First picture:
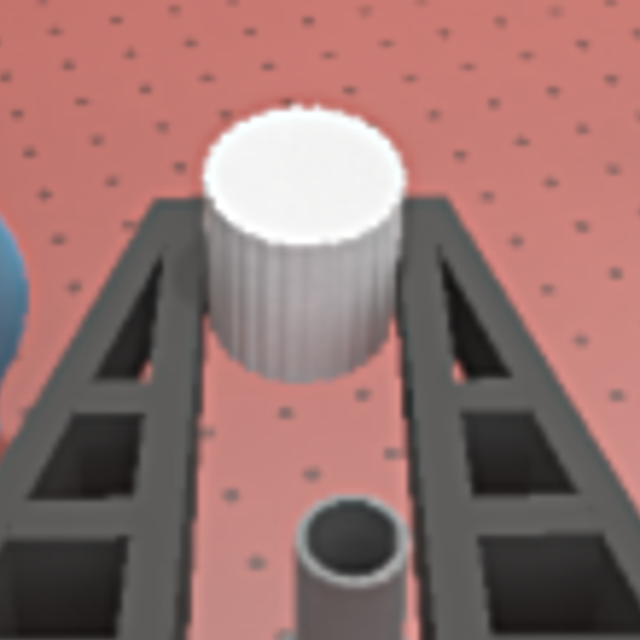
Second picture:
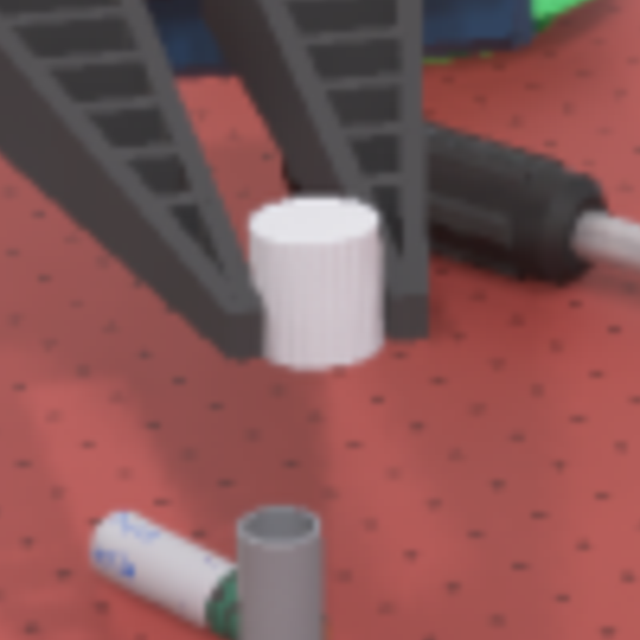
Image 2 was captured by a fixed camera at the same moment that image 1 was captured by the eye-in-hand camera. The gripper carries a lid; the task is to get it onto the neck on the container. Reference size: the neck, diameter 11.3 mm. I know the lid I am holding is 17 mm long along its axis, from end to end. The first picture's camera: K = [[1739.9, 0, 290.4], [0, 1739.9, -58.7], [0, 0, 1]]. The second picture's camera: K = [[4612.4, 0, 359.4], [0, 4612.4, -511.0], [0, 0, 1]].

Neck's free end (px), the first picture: (352, 537)
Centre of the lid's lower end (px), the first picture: (300, 311)
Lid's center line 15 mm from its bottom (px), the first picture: (304, 190)
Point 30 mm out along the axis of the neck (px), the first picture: (359, 309)
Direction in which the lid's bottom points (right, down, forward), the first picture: [-0.02, 0.81, 0.58]
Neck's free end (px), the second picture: (279, 525)
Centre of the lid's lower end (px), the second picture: (319, 343)
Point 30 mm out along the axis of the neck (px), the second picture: (275, 318)
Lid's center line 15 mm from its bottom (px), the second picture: (314, 235)
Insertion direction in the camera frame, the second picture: [0.01, 0.96, 0.26]
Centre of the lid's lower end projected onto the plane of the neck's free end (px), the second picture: (321, 529)
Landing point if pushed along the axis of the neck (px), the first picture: (299, 515)
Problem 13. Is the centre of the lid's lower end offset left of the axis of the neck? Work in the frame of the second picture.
No
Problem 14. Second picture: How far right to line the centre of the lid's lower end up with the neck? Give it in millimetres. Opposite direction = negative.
-5.6
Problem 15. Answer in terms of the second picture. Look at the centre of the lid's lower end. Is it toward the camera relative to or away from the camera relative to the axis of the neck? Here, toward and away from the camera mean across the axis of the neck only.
Toward
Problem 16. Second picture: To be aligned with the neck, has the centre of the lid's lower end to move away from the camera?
Yes
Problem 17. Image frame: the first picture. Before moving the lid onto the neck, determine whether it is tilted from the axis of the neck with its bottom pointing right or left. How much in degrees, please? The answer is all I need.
Left, 1°
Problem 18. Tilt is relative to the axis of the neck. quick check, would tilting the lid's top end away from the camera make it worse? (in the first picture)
no
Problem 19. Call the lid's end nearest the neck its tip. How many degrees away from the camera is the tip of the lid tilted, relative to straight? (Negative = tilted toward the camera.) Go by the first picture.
4°
